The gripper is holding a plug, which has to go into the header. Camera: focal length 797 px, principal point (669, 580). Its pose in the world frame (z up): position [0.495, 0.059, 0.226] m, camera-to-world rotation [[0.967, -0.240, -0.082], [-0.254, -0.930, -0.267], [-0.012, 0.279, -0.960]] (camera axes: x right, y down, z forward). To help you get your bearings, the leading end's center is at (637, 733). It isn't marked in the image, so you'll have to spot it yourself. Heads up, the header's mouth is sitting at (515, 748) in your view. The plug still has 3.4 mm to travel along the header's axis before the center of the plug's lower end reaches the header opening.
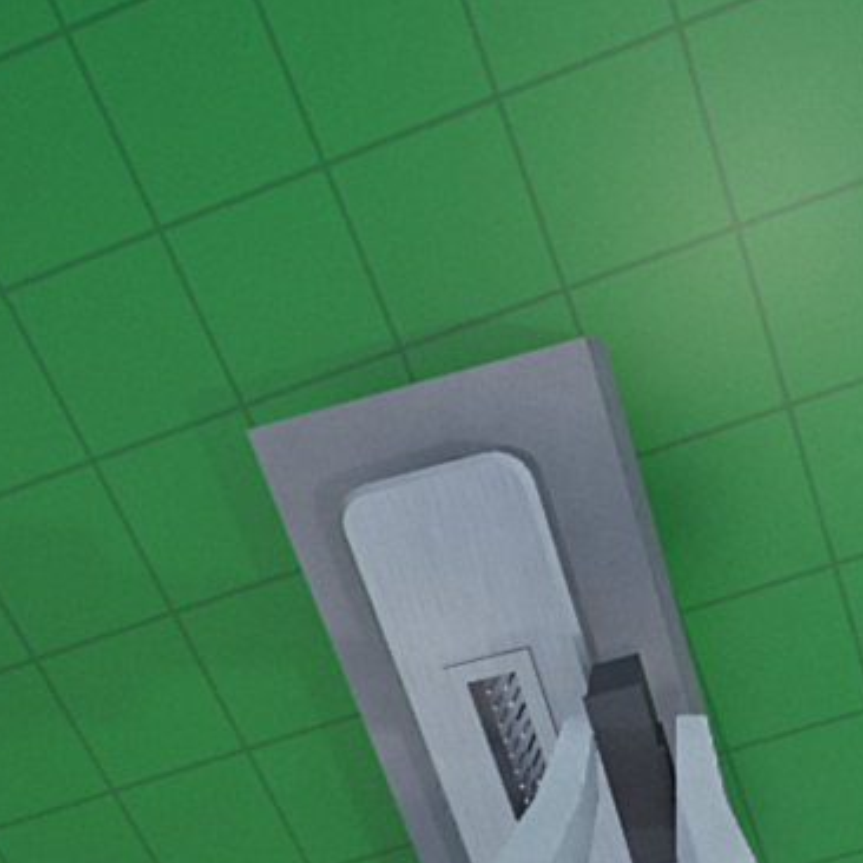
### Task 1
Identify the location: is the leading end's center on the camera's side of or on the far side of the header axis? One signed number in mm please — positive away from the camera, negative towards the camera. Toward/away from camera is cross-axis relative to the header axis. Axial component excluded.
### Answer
-13.3
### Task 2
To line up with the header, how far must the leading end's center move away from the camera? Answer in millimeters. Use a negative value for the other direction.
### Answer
13.3
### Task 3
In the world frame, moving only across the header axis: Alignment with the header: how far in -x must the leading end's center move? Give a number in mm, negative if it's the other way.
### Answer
29.2
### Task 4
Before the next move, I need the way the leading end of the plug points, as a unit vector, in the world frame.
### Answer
[-0.08, -0.08, -0.99]
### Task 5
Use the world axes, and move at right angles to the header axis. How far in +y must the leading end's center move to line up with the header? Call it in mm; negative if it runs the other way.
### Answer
1.6
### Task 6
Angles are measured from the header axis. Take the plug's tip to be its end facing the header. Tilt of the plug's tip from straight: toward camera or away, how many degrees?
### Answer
Away, 6°
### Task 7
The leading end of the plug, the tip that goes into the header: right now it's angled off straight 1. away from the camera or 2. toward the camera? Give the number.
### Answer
1
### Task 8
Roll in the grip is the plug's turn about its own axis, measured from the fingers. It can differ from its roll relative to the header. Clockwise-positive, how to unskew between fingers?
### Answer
+15°
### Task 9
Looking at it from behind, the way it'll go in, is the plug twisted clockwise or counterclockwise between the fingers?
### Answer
counterclockwise
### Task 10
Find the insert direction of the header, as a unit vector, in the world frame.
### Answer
[0.00, 0.00, -1.00]
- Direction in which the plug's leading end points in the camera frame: [-0.04, -0.18, 0.98]
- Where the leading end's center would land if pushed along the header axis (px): (638, 726)
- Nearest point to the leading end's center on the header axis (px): (512, 756)
